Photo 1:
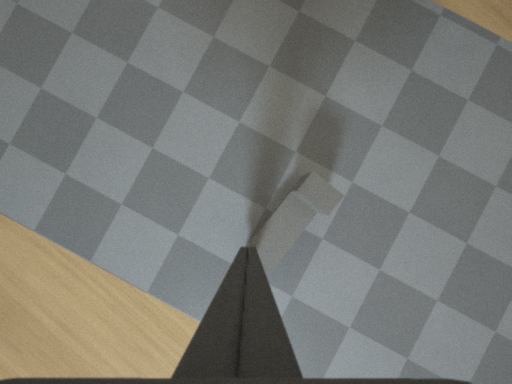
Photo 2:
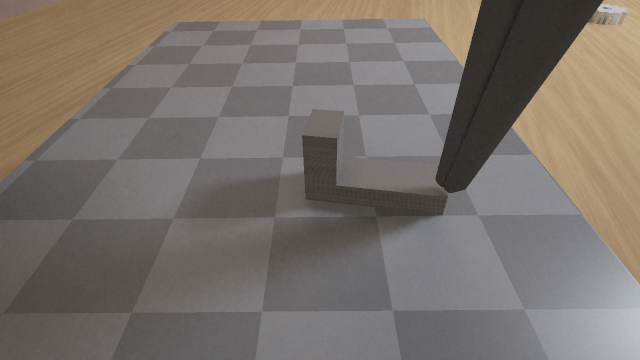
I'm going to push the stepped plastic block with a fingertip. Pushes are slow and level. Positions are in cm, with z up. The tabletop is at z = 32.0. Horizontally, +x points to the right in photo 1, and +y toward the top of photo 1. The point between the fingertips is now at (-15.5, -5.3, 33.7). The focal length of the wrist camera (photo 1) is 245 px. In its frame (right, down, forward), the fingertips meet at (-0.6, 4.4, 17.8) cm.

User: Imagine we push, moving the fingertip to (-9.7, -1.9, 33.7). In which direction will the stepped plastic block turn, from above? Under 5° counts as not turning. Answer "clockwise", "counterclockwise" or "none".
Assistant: counterclockwise
